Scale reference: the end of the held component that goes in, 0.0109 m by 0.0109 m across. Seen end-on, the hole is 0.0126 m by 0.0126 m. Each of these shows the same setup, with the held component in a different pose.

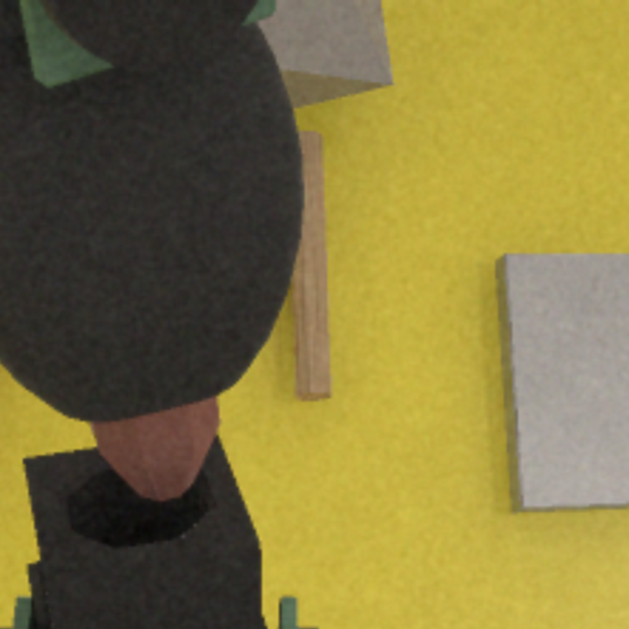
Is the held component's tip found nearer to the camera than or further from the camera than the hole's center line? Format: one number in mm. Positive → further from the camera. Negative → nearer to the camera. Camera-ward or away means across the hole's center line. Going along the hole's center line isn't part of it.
1.7

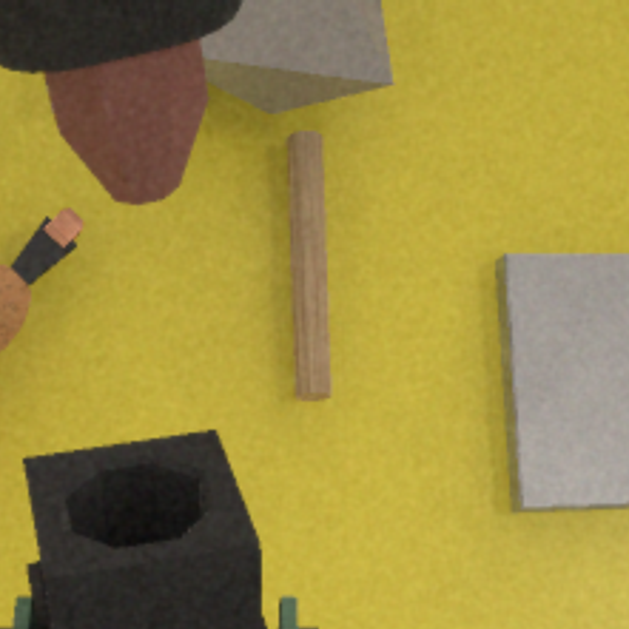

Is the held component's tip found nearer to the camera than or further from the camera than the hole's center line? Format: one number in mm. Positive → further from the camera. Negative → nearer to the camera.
-0.5

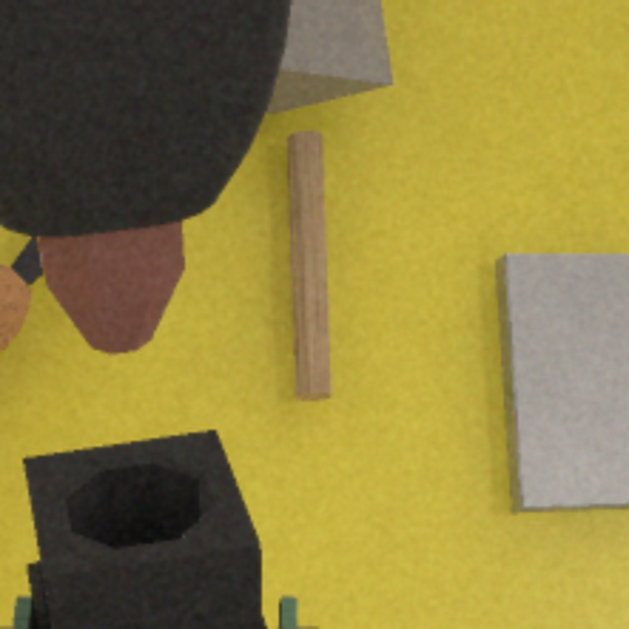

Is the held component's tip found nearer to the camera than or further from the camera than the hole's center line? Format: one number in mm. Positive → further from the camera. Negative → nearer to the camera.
0.0

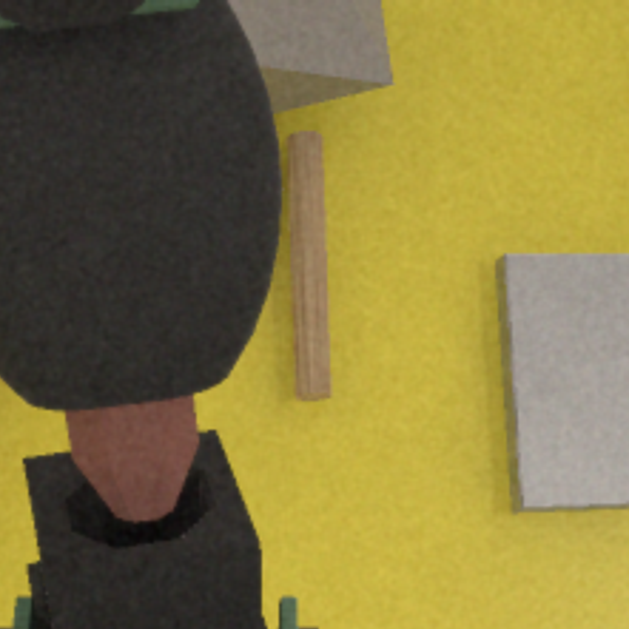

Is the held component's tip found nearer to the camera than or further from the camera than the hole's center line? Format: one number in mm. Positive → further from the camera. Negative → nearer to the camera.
-2.7

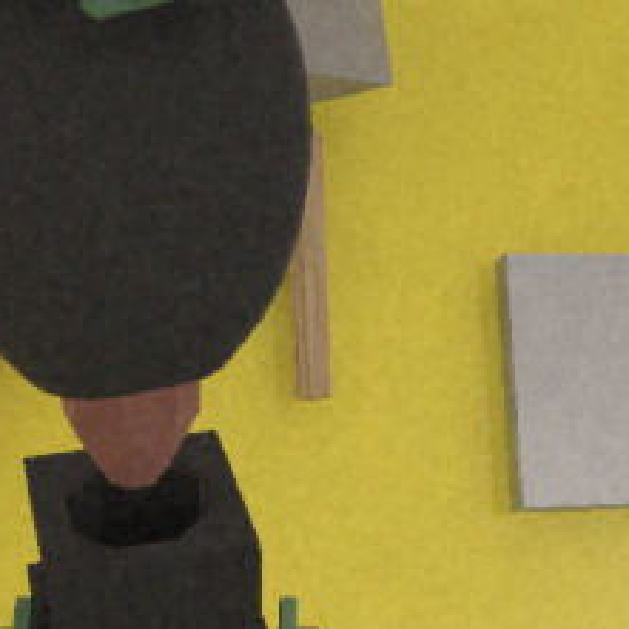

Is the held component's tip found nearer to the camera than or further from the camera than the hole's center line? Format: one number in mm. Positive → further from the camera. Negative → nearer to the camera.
-2.1

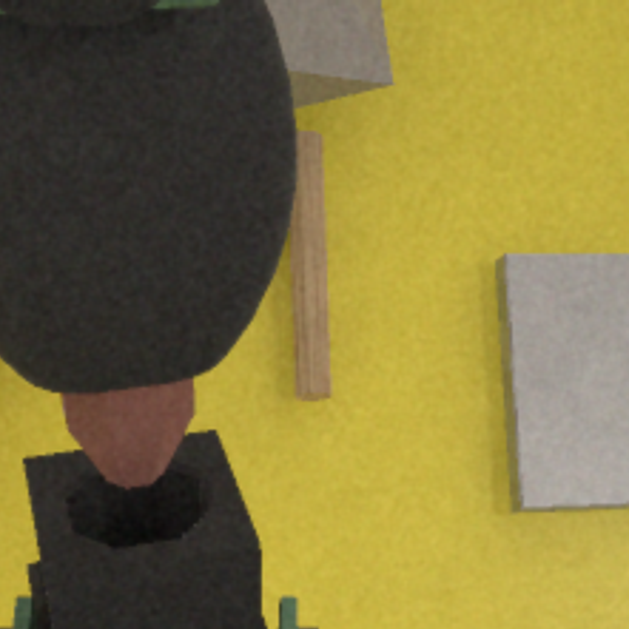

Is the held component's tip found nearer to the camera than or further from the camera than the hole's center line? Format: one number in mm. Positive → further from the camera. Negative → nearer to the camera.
-0.8

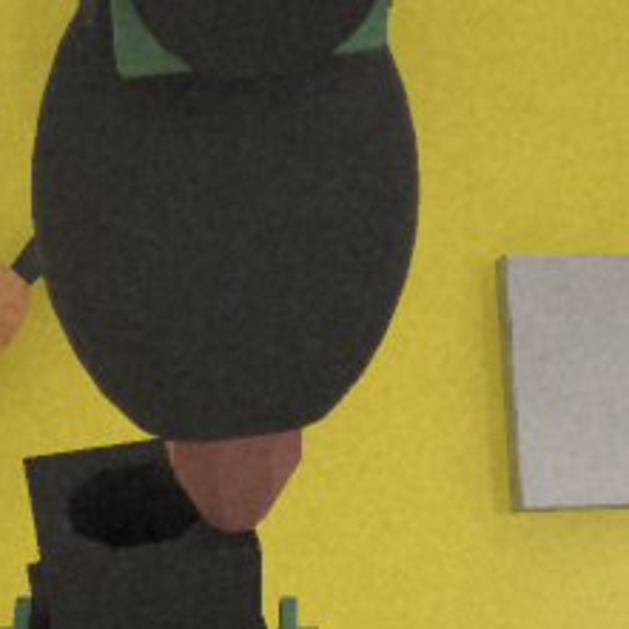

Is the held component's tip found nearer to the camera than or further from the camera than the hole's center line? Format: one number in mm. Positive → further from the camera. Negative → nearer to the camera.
-3.7
